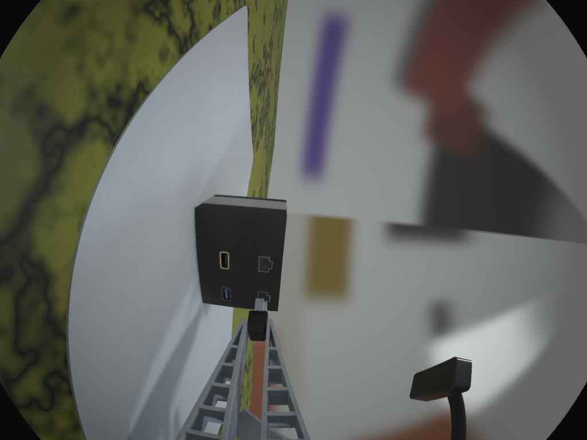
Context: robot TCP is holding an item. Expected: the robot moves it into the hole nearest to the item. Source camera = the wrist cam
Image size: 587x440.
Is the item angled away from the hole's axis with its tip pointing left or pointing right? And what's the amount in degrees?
1° left
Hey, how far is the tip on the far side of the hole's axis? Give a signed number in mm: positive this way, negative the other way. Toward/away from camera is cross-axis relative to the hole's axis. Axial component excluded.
4
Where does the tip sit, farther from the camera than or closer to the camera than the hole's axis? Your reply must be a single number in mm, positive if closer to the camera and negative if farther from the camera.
-4
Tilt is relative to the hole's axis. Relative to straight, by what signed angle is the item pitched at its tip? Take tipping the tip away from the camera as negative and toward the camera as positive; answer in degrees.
+5°
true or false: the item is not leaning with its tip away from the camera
true
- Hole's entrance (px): (262, 298)
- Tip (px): (260, 303)
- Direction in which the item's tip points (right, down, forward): [-0.06, -0.37, 0.93]
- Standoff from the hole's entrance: 3 mm
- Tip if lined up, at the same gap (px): (262, 300)
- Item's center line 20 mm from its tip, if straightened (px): (258, 319)
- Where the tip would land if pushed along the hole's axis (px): (260, 301)
